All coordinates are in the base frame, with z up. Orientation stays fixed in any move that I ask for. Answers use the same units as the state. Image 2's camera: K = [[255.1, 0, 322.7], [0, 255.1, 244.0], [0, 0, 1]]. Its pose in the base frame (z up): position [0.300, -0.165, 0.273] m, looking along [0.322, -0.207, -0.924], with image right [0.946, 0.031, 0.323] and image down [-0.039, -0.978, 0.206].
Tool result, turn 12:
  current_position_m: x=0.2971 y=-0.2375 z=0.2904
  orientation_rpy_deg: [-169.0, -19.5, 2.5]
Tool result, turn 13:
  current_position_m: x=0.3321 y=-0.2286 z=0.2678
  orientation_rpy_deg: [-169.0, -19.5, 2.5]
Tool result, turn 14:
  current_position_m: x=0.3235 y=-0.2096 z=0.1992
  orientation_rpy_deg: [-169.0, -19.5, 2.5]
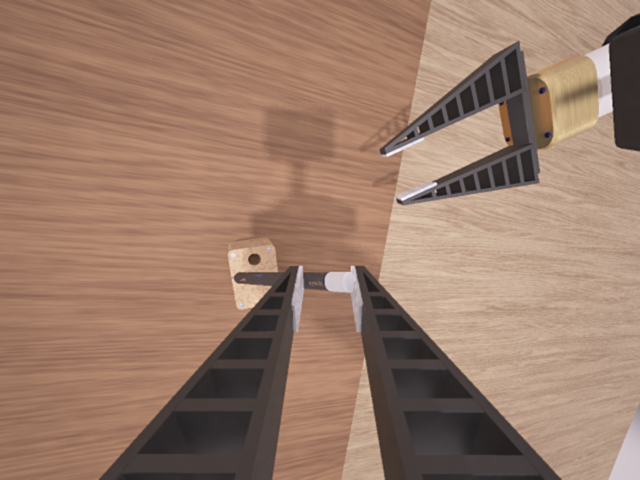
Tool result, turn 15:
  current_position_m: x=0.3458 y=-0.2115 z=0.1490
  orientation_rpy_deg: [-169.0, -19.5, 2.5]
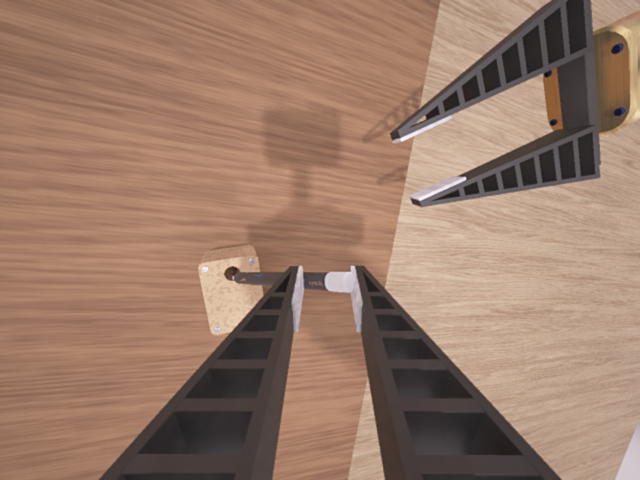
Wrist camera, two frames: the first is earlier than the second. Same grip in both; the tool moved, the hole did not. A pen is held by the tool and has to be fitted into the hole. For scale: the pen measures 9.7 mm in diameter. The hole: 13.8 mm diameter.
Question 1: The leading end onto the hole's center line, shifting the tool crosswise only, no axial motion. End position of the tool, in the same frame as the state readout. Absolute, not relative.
x=0.3462 y=-0.2088 z=0.1490
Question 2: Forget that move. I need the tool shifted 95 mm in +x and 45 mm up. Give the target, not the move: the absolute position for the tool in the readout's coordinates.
x=0.4408 y=-0.2115 z=0.1940
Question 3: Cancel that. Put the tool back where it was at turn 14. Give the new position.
x=0.3235 y=-0.2096 z=0.1992
